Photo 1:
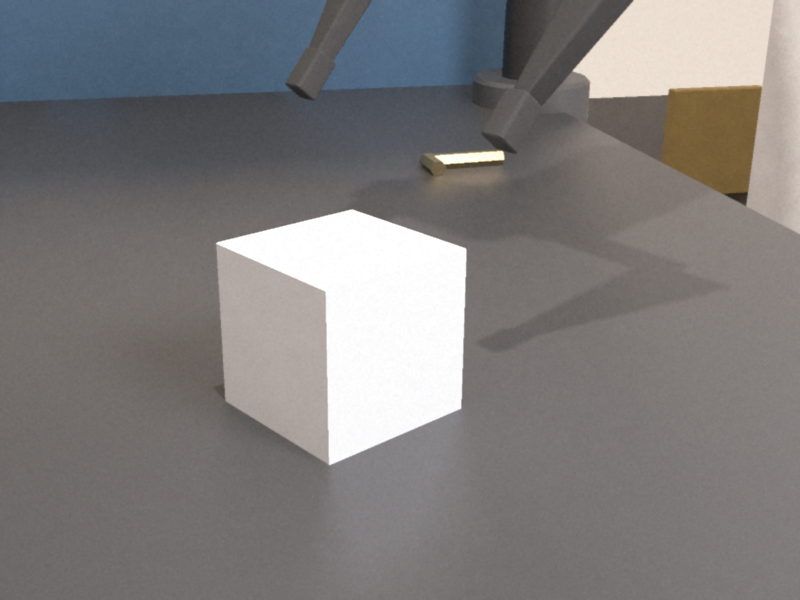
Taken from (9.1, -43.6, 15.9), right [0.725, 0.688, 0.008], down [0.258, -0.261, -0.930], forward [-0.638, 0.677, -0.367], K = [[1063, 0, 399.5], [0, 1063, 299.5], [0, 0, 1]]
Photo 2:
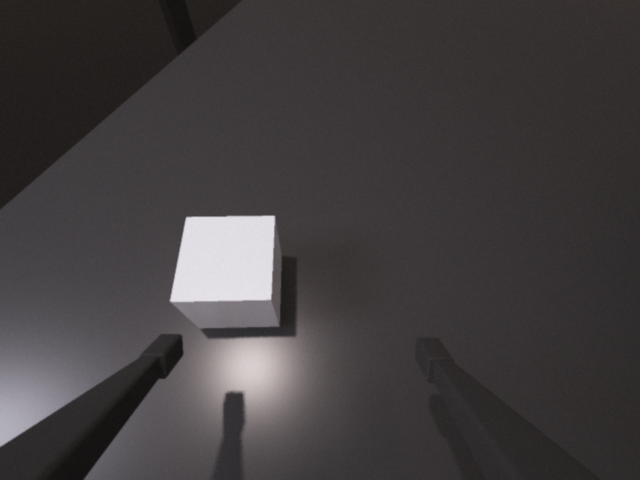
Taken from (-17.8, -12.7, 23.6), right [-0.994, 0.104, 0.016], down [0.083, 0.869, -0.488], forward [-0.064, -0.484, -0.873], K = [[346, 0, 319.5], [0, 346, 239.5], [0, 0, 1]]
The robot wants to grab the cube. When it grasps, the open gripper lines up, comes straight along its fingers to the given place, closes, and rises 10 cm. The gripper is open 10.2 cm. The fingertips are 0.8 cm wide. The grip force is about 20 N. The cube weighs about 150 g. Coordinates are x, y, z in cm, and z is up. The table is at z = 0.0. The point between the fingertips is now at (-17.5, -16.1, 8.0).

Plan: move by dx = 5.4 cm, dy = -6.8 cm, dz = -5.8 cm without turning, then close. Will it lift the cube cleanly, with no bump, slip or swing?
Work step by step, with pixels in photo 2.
Open fingertips: (137, 268) and (290, 271)
Their height above the table: 2.3 cm
Way in: clear.
The fingers overlap it by 4.5 cm from their tips.
Width at the pads: 5.3 cm
Once gripped, the pads press on it head-on.
Weight: about 150 g
Center of mass: (235, 274)
The pads can hold that.
Answer: Yes.
